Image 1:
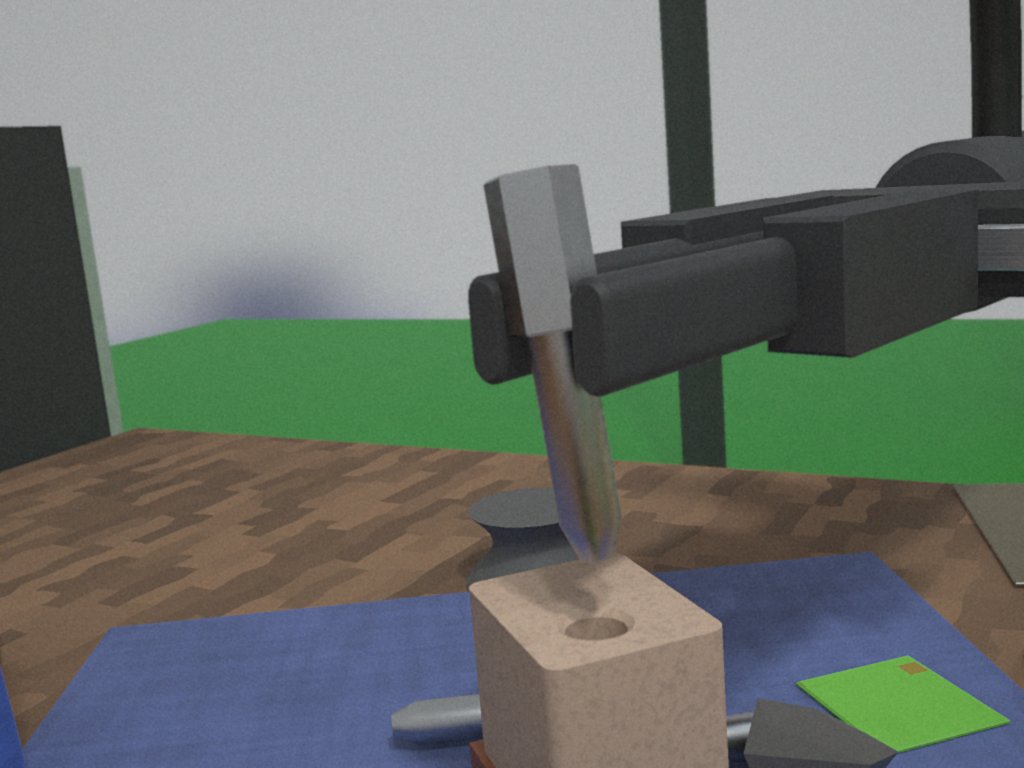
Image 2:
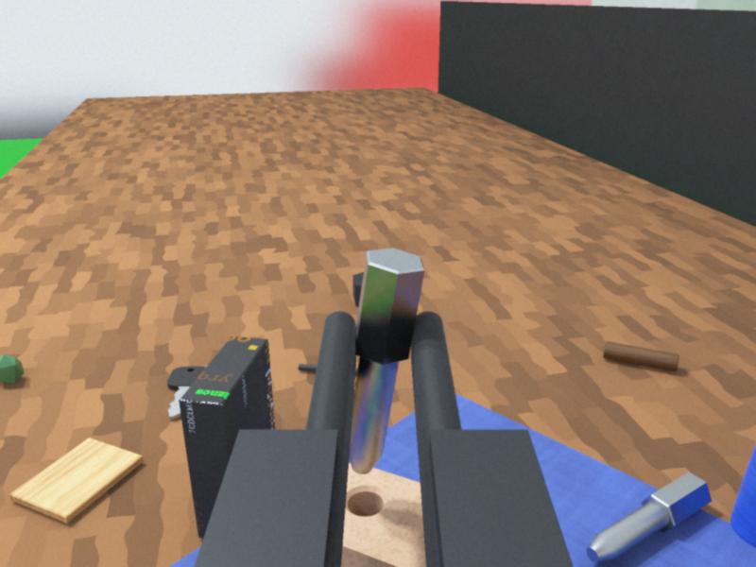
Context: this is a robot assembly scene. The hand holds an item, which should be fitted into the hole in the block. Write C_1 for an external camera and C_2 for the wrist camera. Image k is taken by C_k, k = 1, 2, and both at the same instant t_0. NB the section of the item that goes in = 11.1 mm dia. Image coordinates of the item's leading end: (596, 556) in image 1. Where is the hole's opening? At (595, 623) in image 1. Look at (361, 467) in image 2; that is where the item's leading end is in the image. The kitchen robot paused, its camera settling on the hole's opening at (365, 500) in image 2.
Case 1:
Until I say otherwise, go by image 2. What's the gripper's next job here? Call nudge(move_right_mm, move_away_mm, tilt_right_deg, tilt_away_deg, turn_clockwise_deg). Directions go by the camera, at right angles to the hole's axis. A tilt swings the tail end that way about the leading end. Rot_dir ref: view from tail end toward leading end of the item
nudge(1.0, 0.3, -8, 1, 0)
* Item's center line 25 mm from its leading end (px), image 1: (572, 417)
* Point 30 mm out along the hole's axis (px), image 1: (584, 461)
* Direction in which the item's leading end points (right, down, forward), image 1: [0.18, 0.98, 0.10]
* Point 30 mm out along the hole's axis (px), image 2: (364, 418)
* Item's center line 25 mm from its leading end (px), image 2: (373, 397)
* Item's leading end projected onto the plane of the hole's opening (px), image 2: (362, 501)
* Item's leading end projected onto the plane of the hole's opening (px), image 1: (601, 623)

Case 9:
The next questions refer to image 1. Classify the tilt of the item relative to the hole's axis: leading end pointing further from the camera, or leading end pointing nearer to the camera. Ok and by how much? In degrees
5.9° nearer

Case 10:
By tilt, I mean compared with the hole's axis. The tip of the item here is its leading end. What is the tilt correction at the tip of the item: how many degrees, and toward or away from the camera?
5.9° away from the camera

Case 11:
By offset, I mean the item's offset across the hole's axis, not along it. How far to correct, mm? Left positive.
1.0 mm
